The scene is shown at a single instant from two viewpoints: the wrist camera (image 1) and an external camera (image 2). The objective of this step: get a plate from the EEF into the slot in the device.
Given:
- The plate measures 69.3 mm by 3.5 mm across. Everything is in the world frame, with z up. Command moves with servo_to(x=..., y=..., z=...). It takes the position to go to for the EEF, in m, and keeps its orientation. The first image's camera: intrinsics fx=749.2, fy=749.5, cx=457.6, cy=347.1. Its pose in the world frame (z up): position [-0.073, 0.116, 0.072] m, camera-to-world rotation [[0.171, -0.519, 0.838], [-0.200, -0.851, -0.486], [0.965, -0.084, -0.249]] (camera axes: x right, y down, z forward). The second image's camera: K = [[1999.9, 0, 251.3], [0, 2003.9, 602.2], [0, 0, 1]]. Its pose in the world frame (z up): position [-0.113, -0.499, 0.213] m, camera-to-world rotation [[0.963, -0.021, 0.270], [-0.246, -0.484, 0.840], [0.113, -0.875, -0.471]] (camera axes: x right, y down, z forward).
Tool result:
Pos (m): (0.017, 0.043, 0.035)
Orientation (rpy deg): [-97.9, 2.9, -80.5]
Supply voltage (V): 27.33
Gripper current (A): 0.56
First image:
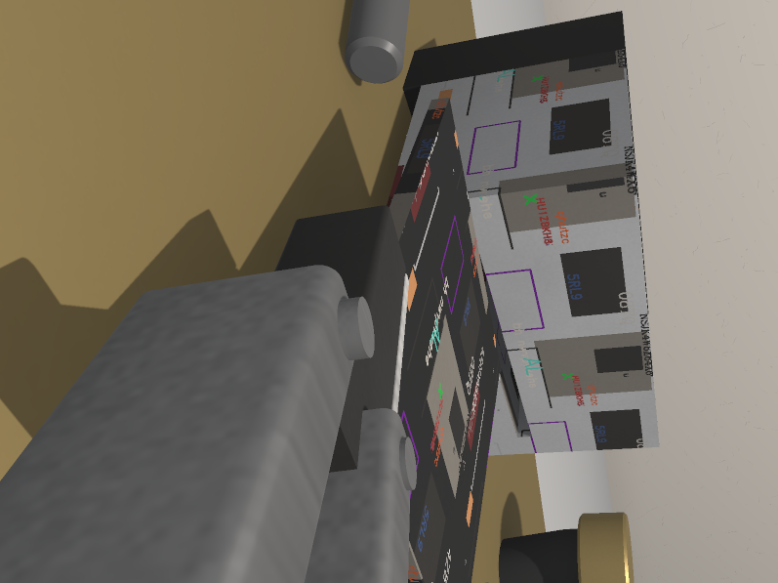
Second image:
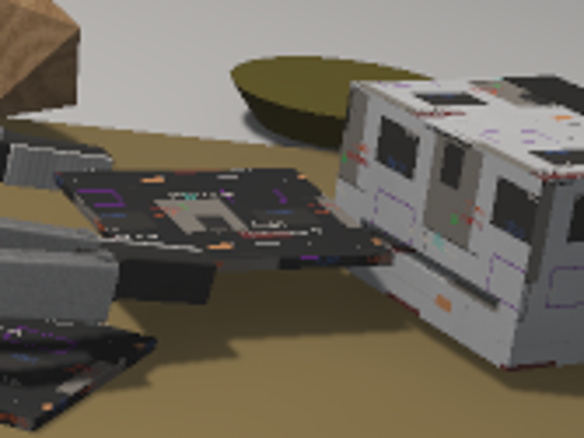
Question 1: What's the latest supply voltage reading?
27.33 V

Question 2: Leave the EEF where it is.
servo_to(x=0.017, y=0.043, z=0.035)
